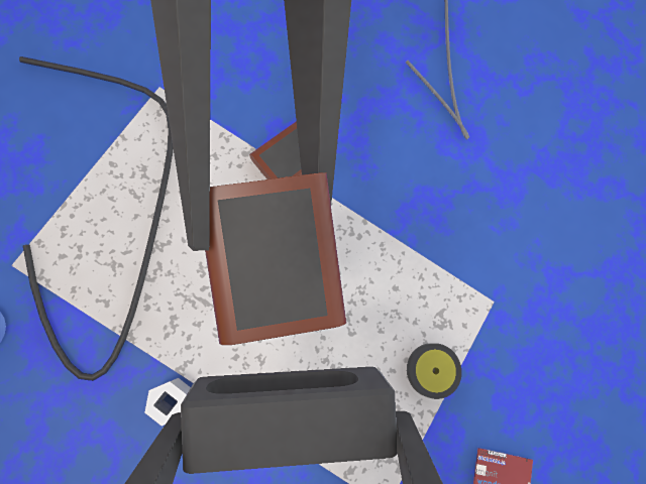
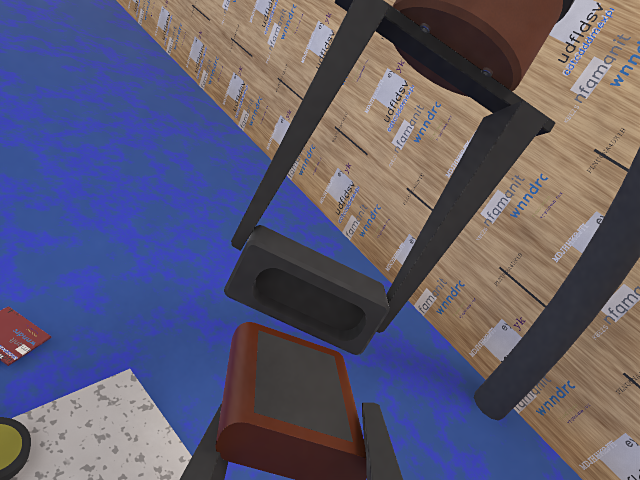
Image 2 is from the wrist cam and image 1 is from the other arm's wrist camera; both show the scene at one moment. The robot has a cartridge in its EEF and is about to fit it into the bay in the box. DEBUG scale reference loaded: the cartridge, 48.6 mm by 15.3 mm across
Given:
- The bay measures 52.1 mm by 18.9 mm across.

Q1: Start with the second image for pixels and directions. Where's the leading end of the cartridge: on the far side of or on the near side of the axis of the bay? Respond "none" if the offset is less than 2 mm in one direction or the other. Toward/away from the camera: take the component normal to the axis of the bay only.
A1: far side
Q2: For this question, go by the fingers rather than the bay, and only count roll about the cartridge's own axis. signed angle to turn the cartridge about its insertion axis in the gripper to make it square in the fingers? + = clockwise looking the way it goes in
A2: -25.2°
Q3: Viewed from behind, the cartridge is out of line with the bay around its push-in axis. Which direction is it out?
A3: Counterclockwise
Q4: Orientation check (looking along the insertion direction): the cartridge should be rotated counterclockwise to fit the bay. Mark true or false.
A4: False
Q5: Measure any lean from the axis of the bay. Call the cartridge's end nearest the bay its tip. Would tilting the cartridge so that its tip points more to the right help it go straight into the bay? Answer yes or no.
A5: yes
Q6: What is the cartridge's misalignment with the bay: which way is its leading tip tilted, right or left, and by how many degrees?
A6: Left, 6.6 degrees
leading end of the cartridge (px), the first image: (283, 331)
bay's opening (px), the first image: (283, 381)
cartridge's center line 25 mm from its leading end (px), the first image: (274, 266)
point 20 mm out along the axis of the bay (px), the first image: (281, 324)
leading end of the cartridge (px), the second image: (289, 351)
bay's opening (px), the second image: (309, 305)
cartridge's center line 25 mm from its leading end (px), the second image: (291, 390)
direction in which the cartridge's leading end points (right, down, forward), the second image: [-0.10, -0.34, 0.94]
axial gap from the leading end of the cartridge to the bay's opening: 14.3 mm
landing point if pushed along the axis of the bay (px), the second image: (291, 333)
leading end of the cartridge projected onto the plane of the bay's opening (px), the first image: (285, 368)
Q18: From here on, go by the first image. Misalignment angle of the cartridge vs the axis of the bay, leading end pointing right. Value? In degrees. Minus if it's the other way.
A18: 6.0
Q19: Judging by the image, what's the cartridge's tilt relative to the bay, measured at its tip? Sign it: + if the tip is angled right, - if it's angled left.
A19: 6.0°
